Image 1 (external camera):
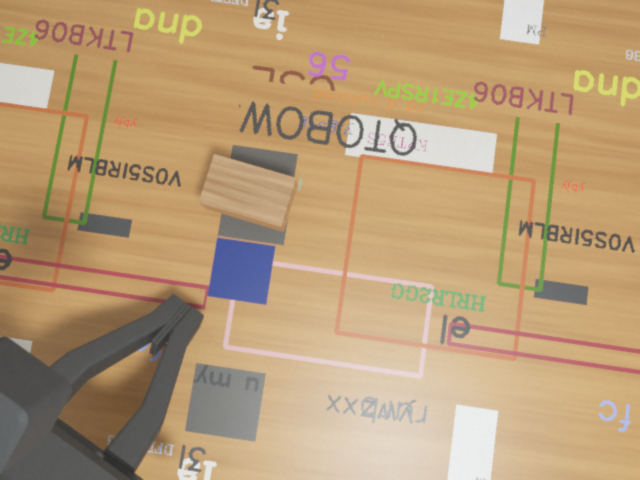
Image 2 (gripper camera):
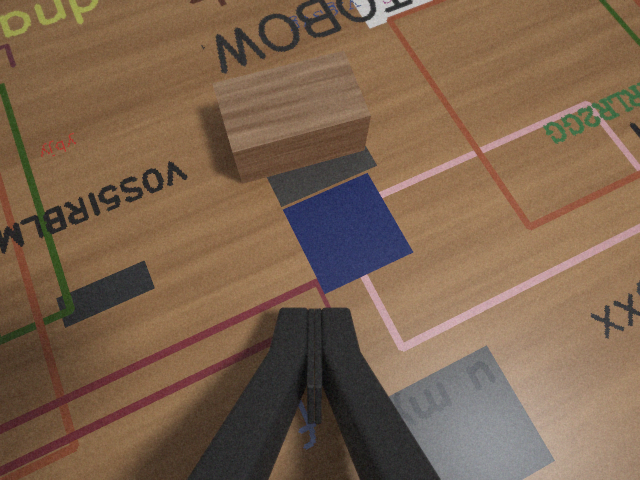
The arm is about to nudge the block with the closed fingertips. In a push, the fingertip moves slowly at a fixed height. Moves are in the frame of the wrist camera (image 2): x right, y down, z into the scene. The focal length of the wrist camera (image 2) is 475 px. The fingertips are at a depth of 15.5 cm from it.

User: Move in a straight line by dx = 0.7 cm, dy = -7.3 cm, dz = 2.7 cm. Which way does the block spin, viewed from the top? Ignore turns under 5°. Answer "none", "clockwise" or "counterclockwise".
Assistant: counterclockwise

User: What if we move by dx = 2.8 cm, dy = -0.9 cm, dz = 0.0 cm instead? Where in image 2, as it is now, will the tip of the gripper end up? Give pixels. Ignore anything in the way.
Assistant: (399, 299)

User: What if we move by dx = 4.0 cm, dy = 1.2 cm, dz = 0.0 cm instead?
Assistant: (438, 362)
